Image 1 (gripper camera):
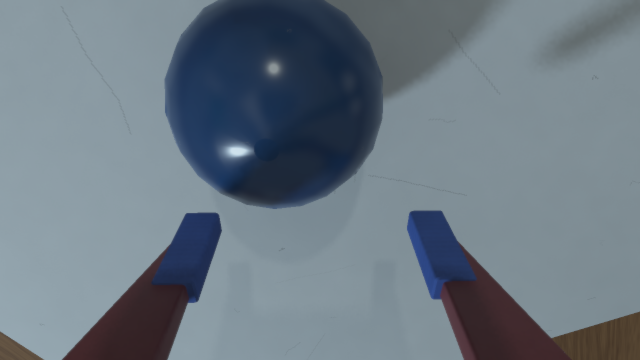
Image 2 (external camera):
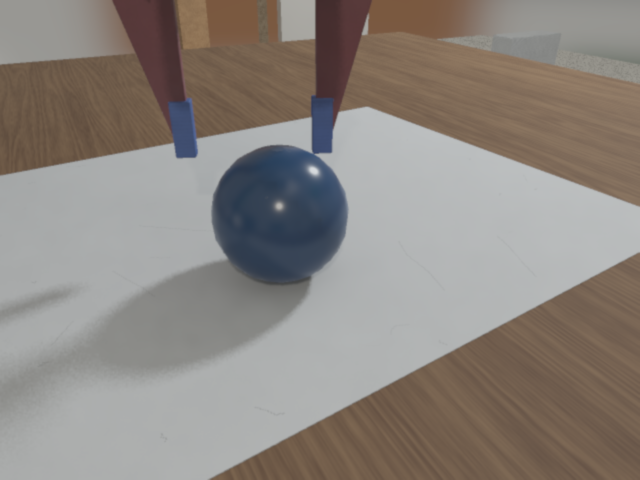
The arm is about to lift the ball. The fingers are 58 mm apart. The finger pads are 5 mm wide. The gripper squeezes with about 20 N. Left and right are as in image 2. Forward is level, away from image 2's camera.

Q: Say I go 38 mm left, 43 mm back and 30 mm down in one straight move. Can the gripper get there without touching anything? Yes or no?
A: No
